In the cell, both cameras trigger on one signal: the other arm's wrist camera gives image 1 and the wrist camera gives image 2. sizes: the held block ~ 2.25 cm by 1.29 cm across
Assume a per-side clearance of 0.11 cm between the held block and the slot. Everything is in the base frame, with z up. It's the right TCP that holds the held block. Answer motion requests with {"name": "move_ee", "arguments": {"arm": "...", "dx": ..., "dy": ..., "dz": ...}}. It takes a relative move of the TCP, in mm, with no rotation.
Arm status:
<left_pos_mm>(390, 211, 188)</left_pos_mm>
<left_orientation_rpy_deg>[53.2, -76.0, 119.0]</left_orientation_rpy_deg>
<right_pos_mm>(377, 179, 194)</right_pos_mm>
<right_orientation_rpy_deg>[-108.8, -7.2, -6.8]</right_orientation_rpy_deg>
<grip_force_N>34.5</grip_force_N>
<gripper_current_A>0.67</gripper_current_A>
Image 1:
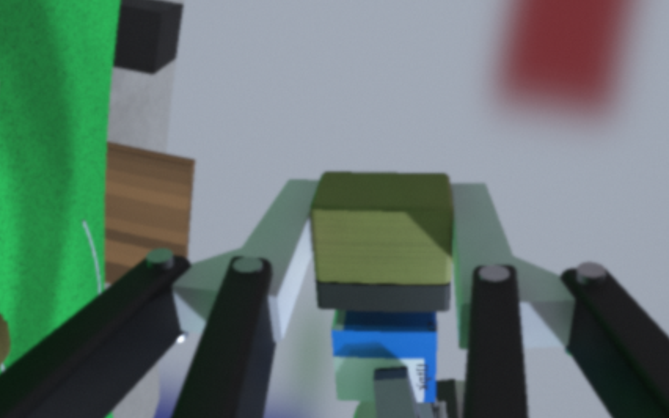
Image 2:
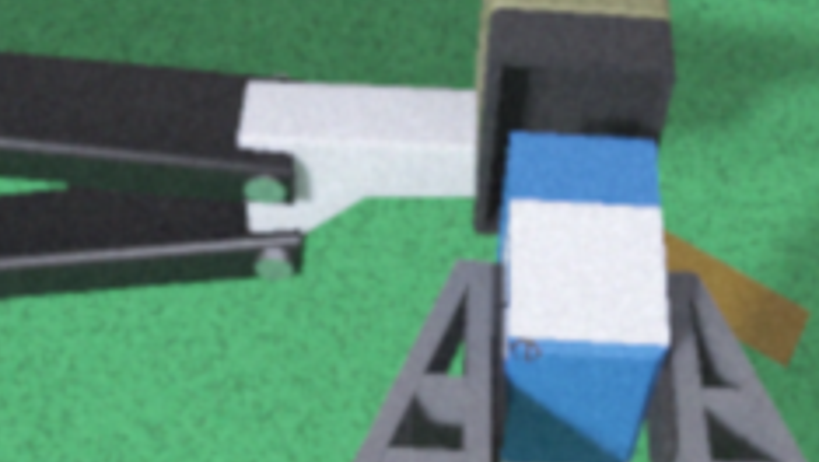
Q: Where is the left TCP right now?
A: (390, 211, 188)

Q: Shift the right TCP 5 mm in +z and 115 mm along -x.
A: {"name": "move_ee", "arguments": {"arm": "right", "dx": -115, "dy": 0, "dz": 5}}
